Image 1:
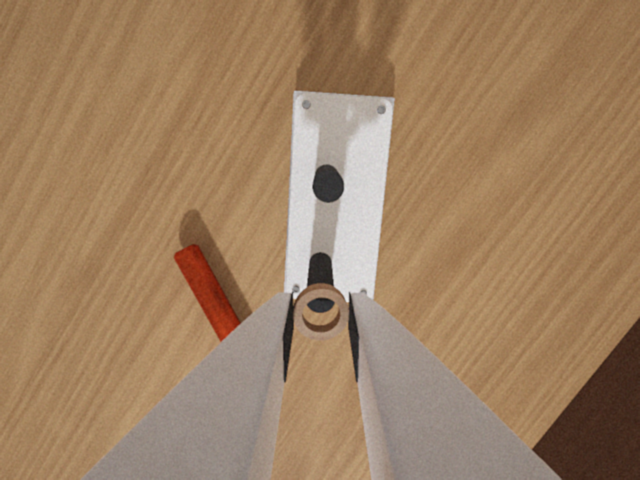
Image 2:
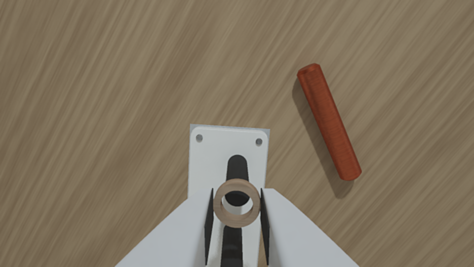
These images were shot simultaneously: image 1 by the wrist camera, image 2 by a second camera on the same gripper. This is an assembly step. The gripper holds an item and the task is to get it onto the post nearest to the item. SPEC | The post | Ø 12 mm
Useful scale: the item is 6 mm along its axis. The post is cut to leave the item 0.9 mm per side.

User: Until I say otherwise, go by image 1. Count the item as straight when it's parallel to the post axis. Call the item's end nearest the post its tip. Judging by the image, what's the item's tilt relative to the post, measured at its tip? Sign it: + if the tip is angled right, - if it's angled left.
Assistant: -4°
